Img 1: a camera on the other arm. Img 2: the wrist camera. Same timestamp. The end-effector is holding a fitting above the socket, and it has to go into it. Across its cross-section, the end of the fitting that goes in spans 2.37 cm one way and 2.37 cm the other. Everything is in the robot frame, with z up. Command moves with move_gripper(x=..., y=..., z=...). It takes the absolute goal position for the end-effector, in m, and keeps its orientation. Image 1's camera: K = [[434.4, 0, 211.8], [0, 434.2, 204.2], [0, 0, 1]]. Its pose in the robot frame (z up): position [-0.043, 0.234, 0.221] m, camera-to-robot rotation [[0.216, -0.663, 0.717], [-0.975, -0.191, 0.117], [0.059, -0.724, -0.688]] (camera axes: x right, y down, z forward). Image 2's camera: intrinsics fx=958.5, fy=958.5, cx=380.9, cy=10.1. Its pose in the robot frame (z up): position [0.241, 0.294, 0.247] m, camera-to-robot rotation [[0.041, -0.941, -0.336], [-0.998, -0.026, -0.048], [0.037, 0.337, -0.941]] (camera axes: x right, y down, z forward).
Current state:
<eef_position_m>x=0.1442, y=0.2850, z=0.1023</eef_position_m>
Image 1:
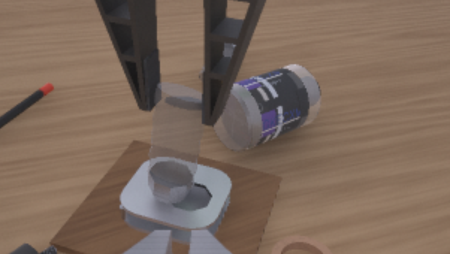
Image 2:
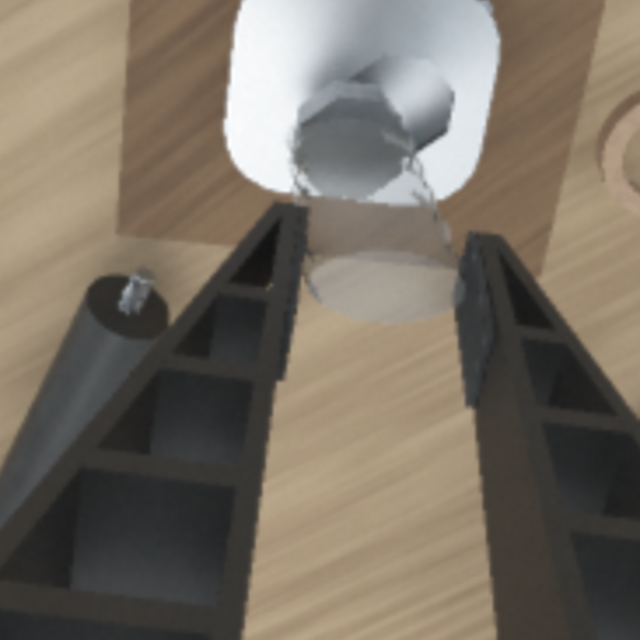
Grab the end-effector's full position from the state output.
x=0.1442, y=0.2850, z=0.1023
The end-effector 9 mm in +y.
move_gripper(x=0.1442, y=0.2940, z=0.1023)
